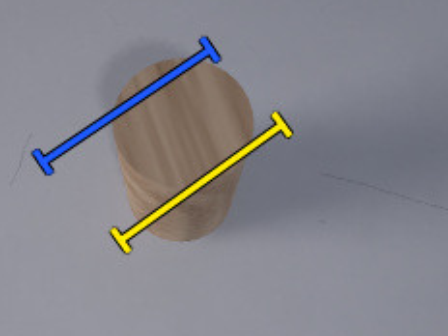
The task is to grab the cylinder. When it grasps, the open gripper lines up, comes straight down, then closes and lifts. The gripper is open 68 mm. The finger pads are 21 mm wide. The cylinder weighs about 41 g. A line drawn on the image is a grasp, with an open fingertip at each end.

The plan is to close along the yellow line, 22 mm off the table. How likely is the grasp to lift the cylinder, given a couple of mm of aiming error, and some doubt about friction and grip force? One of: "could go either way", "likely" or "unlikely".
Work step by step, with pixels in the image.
Open fingertips: [120, 240] and [281, 124]
Way in: clear.
The fingers overlap it by 34 mm from their tips.
Width at the pads: 38 mm
Once gripped, the pads press on it head-on.
Weight: about 41 g
Center of mass: [181, 161], 9 mm horizontally from the middle of where it's gripped
The pads can hold that.
Answer: likely
